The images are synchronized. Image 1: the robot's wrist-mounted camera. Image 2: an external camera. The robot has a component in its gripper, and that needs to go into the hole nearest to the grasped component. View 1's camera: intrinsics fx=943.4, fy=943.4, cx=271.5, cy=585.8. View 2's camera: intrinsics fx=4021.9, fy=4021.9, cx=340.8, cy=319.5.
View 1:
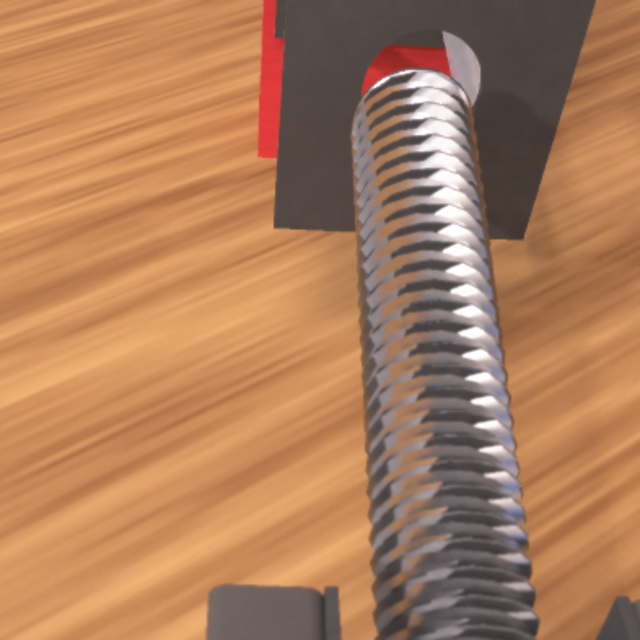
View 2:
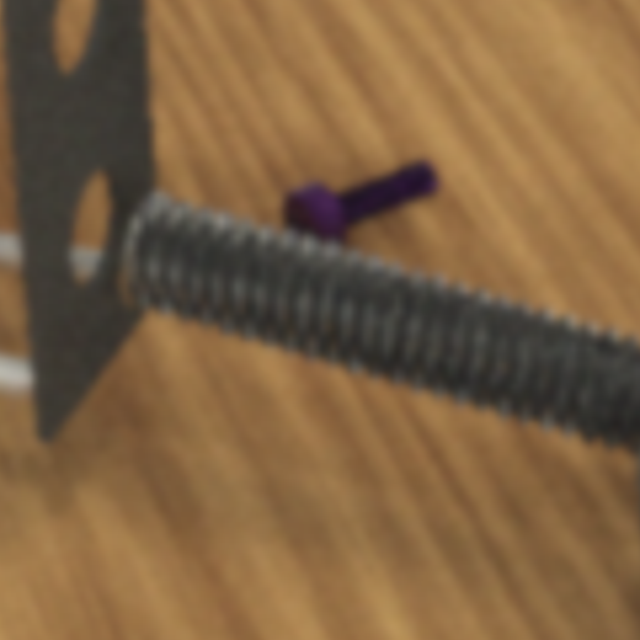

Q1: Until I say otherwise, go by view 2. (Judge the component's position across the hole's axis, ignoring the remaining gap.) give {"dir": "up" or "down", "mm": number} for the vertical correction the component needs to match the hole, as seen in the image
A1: {"dir": "up", "mm": 1}

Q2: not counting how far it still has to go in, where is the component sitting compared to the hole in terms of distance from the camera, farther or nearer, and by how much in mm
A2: nearer, 2 mm

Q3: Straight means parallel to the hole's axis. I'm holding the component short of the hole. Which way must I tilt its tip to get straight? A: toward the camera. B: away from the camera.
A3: B

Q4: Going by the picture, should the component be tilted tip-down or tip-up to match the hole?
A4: tip-down
